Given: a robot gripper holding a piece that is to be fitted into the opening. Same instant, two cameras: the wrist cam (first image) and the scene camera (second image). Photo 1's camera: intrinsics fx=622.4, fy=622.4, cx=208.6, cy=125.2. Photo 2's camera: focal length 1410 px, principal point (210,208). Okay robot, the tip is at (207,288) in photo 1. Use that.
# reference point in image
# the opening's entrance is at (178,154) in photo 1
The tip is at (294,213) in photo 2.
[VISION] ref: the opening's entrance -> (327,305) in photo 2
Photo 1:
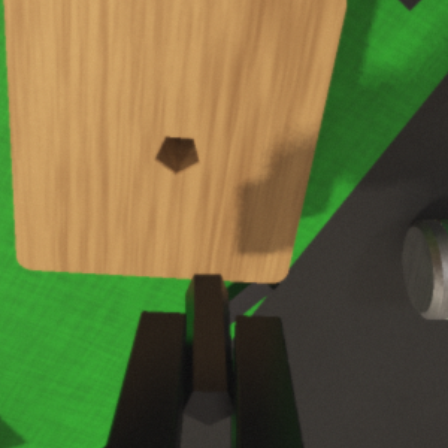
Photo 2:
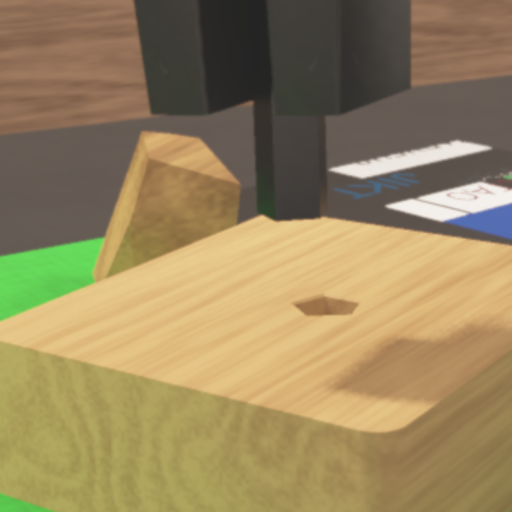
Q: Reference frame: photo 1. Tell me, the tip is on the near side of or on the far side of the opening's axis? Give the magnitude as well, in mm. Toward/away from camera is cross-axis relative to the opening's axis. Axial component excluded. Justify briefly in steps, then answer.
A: Photo 1: tip at (207,288), opening at (178,154)
Photo 2: tip at (294,213), opening at (327,305)
Let g be the gap along the axis, d the offset away from photo 1's camera, and s the offset to the right in photo 1
s ≈ 6.3 mm
In photo 1 it looks 32.0 mm out along the axis: 0.52 g + 0.86 d - 0.03 s = 32.0
In photo 2 it looks 13.3 mm out along the axis: 0.95 g - 0.29 d - 0.14 s = 13.3
Solving: g = 22.2 mm, d = 24.0 mm
Final answer: Far side, 24.0 mm
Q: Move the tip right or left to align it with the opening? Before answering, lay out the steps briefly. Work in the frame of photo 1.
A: Tip at (207,288), opening at (178,154)
Gap along the axis ≈ 22.4 mm
Pushed straight in, it lands at (204,230)
Its miss has a component of 23.9 px right
Scale that way ≈ 3.81 px/mm
Offset = 23.9 / 3.81 = 6.3 mm
Final answer: Left
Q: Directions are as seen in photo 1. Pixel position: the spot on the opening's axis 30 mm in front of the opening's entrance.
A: (177,228)
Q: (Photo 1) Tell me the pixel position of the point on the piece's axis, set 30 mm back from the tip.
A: (209,393)
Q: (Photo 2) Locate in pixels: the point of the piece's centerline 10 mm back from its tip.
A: (291,145)
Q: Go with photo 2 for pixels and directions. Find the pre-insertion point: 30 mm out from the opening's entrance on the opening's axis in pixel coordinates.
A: (324,127)
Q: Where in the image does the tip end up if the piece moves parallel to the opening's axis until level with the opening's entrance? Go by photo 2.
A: (296,358)
